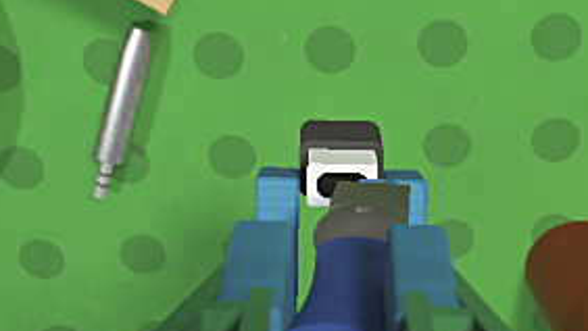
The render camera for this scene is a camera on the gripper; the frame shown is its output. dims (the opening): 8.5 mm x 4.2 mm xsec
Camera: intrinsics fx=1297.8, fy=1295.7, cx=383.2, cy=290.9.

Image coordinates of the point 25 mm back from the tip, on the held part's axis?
(364, 234)
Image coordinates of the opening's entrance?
(342, 185)
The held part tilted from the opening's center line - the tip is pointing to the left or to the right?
right
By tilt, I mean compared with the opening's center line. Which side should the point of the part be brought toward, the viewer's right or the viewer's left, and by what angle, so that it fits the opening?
The viewer's left, 6.7°
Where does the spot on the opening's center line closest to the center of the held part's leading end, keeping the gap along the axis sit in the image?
(343, 195)
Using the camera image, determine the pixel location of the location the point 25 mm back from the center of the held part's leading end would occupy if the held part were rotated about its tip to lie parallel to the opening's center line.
(385, 238)
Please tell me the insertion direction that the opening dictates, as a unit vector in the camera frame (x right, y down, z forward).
[-0.05, -0.36, 0.93]
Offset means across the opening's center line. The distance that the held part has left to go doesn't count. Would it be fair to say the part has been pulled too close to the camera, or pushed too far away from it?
pulled
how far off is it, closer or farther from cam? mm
closer, 0.7 mm
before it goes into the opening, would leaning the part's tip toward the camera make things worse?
no
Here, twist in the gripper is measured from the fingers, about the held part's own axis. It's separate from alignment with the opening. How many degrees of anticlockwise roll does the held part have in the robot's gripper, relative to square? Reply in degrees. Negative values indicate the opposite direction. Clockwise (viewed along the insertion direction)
0.0
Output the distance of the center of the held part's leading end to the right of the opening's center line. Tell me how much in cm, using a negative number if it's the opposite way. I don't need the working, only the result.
0.56
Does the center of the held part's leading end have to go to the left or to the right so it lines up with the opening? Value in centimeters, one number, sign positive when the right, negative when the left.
-0.56
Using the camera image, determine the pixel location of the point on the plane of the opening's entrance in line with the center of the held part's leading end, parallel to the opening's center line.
(375, 177)
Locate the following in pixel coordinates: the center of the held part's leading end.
(377, 188)
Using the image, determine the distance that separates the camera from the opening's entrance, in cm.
21.6 cm
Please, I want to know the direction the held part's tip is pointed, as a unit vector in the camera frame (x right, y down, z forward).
[0.07, -0.34, 0.94]
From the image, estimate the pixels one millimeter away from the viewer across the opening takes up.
5.8
